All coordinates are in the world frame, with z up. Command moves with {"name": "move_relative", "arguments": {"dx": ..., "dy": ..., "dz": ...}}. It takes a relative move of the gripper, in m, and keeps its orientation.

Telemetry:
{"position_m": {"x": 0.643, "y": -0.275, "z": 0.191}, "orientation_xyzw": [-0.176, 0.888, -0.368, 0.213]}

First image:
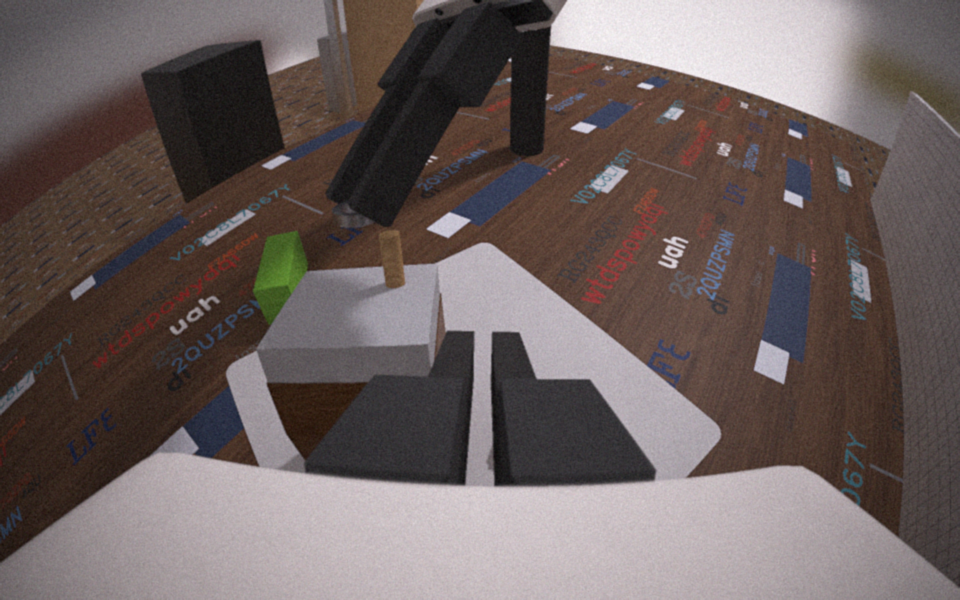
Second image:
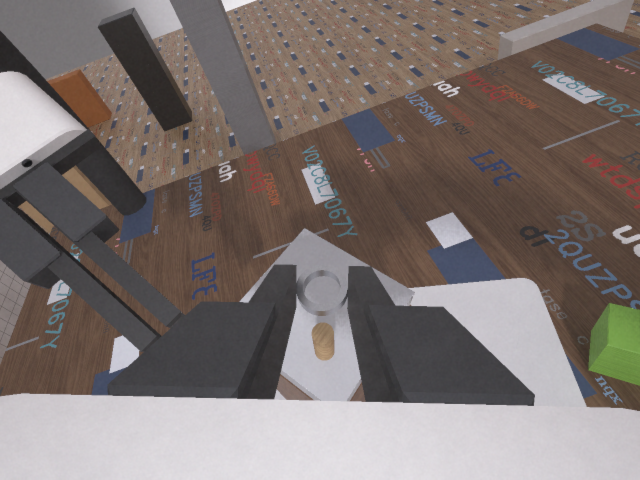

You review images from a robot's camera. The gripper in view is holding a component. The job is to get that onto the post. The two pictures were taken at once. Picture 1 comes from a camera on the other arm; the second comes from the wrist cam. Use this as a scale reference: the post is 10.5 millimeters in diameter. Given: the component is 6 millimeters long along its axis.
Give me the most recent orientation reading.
[-0.176, 0.888, -0.368, 0.213]
